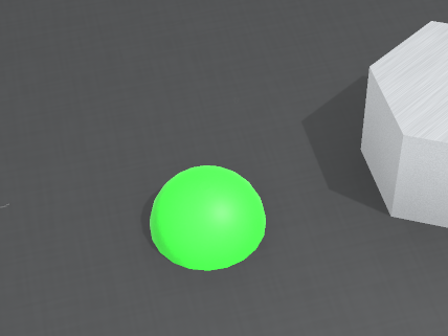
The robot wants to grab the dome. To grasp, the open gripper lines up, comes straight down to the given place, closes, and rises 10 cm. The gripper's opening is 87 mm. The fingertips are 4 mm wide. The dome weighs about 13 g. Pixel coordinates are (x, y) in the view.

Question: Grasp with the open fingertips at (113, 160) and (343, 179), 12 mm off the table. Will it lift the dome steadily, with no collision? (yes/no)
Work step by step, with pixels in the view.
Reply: Way in: clear.
The fingers overlap it by 4 mm from their tips.
They only catch its edge, so the first finger pushes it aside.
Answer: no
